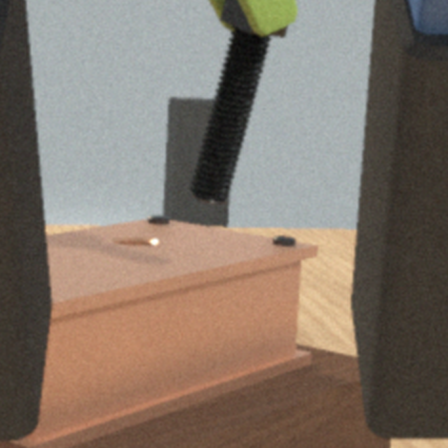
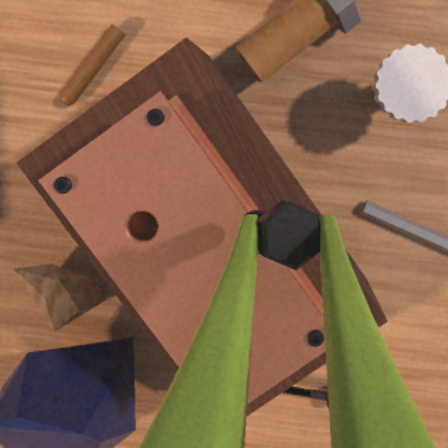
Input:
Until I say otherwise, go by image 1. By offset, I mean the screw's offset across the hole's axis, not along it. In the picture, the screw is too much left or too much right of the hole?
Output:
Too much right

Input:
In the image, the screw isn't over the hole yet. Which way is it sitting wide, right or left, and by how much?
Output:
Right, 14.6 mm

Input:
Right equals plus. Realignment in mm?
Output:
-14.6 mm

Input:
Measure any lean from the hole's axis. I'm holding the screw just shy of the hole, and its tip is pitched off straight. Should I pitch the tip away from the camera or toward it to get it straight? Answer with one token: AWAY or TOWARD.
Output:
TOWARD

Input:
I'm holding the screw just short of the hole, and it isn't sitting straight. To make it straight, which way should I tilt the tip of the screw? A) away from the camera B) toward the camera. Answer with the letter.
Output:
B

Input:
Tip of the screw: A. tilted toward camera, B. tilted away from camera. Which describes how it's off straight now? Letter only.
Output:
B

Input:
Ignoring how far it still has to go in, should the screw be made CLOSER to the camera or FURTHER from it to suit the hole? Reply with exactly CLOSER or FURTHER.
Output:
FURTHER

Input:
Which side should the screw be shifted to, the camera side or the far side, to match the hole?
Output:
The far side, 32.4 mm.

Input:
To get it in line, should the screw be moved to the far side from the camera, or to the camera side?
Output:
To the far side from the camera, 32.4 mm.

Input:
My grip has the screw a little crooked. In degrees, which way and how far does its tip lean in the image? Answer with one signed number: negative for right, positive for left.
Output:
11°
